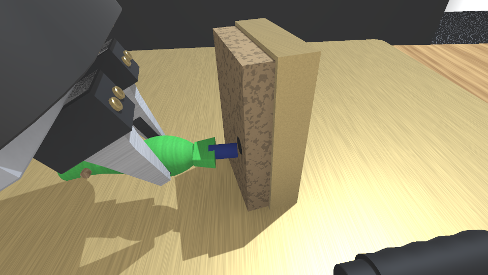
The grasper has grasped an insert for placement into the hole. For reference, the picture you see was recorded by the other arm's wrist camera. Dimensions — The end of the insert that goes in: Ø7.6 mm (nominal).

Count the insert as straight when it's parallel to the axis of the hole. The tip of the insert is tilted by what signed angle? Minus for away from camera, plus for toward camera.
+9°
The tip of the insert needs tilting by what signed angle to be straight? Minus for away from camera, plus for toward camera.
-9°
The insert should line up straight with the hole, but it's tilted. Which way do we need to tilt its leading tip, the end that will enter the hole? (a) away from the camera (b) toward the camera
a
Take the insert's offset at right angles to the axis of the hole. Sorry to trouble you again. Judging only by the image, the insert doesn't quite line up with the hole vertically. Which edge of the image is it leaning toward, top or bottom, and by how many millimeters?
Bottom, 2.0 mm
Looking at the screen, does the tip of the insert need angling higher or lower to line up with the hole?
Higher
